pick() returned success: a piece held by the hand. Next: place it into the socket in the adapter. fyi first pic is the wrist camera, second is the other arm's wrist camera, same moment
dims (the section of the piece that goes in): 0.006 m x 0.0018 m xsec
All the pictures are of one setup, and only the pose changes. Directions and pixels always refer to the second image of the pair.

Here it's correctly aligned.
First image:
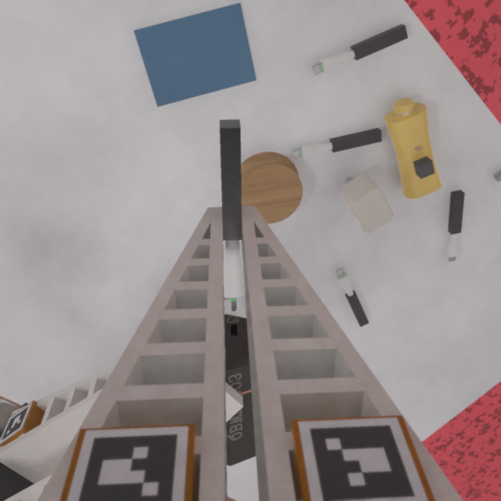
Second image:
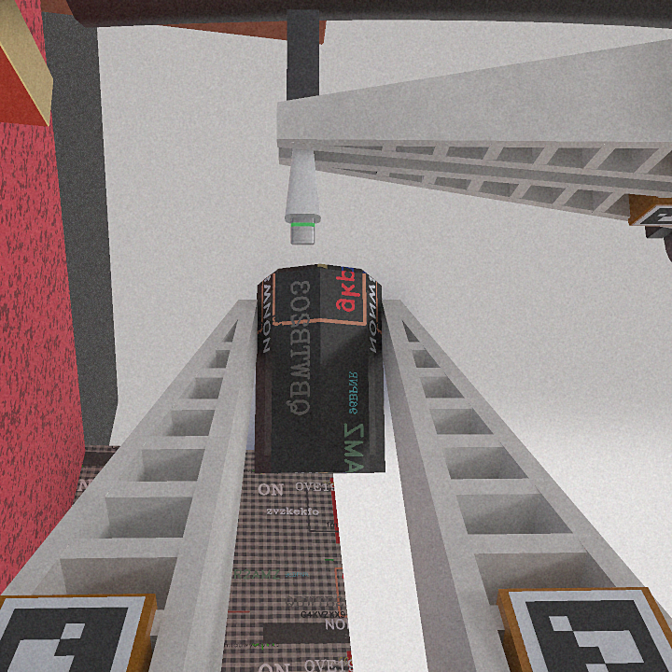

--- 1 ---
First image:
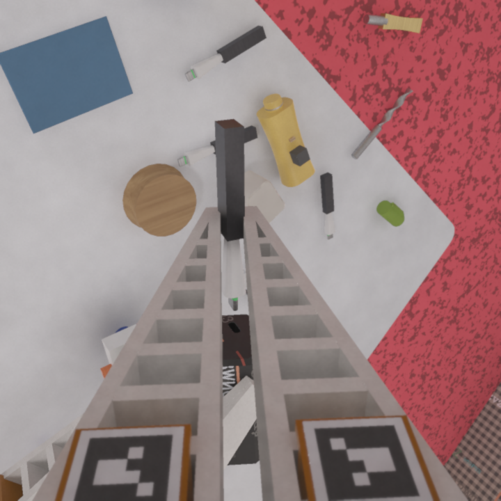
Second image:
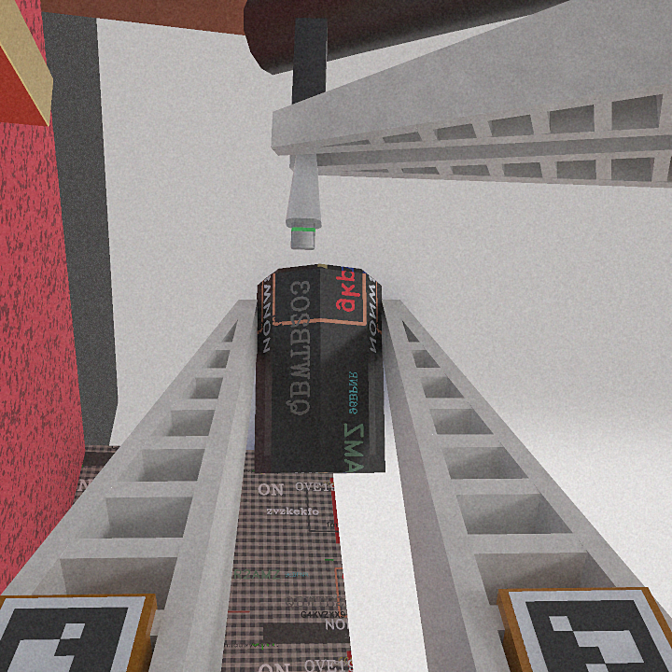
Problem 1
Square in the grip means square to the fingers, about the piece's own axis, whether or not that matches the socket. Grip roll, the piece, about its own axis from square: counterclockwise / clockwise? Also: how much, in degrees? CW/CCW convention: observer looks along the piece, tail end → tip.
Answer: counterclockwise, 19°
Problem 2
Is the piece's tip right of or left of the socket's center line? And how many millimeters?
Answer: 0.0 mm
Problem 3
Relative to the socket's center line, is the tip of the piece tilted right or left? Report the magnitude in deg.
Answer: left, 2°

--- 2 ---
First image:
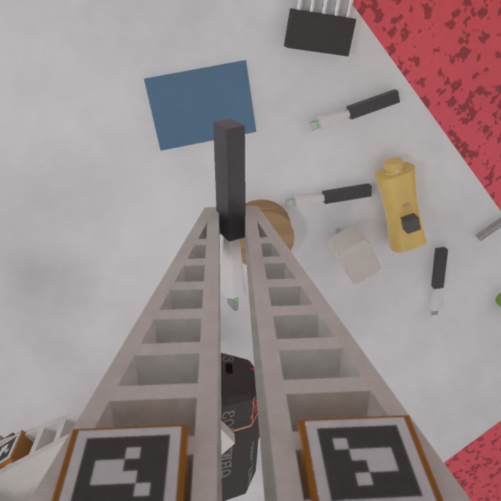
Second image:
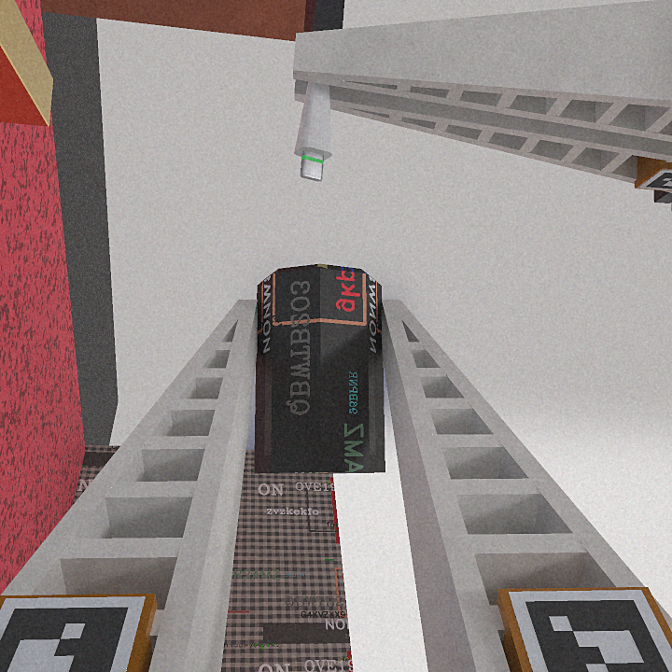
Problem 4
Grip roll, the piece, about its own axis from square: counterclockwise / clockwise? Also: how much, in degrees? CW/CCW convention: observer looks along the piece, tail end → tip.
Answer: counterclockwise, 27°
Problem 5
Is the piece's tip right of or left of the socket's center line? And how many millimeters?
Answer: right, 2.1 mm
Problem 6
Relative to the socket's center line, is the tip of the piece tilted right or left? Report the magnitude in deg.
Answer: left, 4°

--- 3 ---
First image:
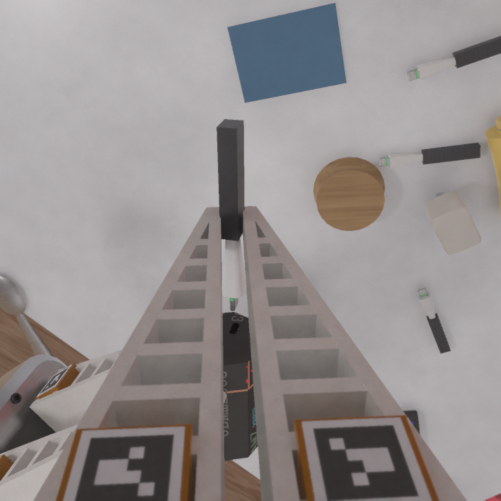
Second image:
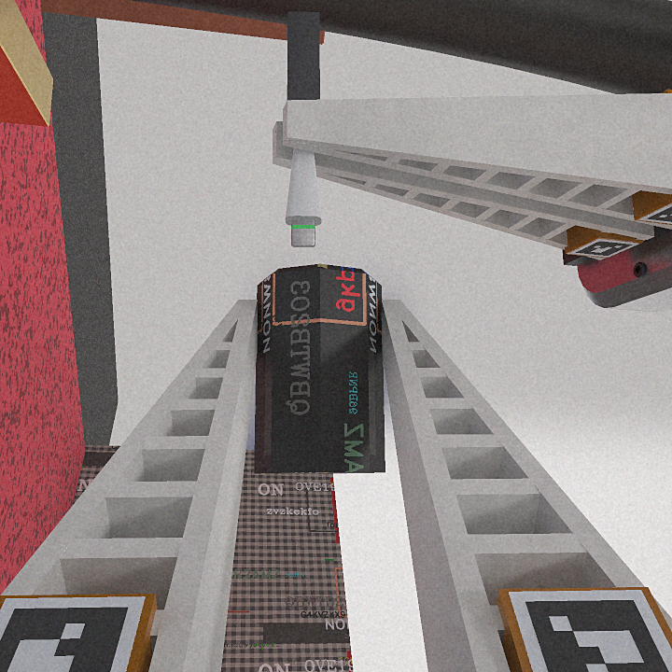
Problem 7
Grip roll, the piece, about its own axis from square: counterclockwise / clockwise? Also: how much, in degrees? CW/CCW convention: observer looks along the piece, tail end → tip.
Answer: clockwise, 16°
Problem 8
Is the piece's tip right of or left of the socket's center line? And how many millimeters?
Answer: right, 0.1 mm
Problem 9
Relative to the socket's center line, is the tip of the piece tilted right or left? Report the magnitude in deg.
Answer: 0°
